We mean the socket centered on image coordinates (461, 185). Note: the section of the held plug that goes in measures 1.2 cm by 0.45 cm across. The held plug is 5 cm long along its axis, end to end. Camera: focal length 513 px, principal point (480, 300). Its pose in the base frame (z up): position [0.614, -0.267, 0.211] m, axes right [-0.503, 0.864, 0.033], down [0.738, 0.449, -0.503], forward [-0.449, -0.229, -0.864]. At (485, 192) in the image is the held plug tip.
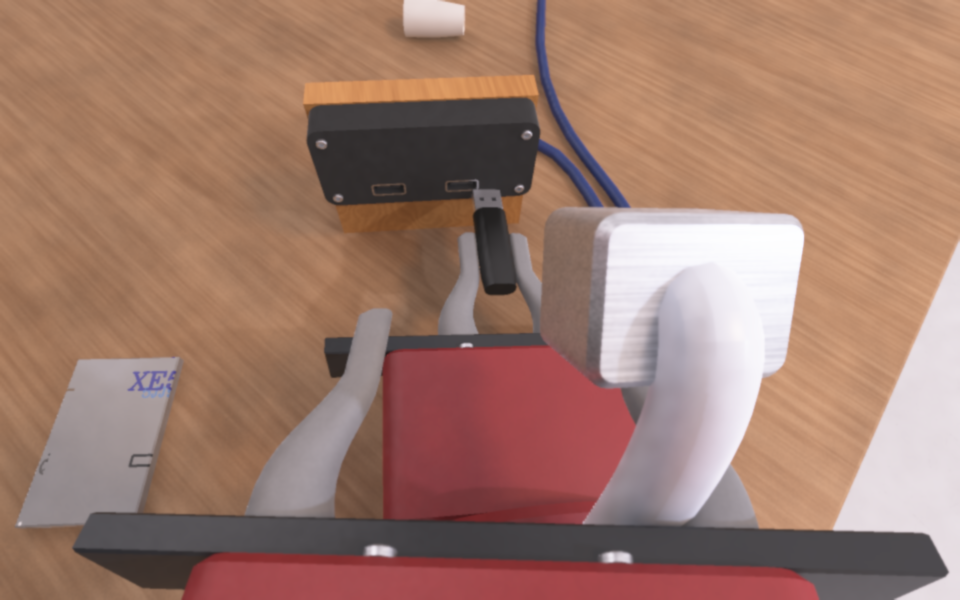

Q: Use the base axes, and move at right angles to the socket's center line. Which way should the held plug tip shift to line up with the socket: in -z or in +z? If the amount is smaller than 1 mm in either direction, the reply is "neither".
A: +z
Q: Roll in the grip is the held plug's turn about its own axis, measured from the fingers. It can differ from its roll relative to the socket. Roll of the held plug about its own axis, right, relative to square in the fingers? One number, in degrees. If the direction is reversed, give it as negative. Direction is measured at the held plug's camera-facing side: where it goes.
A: 0
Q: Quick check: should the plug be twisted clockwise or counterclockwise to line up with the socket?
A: counterclockwise
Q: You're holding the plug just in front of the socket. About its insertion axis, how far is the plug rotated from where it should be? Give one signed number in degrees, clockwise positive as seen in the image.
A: +7°
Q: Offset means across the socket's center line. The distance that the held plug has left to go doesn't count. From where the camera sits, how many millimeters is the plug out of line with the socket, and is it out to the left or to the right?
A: 9.7 mm, to the right
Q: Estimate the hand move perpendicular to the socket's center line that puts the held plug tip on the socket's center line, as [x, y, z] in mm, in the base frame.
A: [6.0, -8.3, 4.9]
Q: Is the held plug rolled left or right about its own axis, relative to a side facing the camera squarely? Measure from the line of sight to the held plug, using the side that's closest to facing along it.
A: Right
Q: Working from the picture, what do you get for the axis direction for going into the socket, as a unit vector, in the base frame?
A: [-0.81, -0.59, 0.00]
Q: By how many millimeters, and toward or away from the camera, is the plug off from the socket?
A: 5.9 mm away from the camera.
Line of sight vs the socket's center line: 47°
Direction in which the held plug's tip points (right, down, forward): [-0.11, -0.86, 0.50]
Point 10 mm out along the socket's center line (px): (463, 203)
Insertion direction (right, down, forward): [-0.10, -0.86, 0.50]
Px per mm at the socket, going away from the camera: 1.6
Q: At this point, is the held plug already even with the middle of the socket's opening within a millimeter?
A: Yes
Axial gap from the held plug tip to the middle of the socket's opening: 0.2 mm
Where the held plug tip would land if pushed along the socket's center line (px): (485, 192)
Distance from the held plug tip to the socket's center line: 11.4 mm
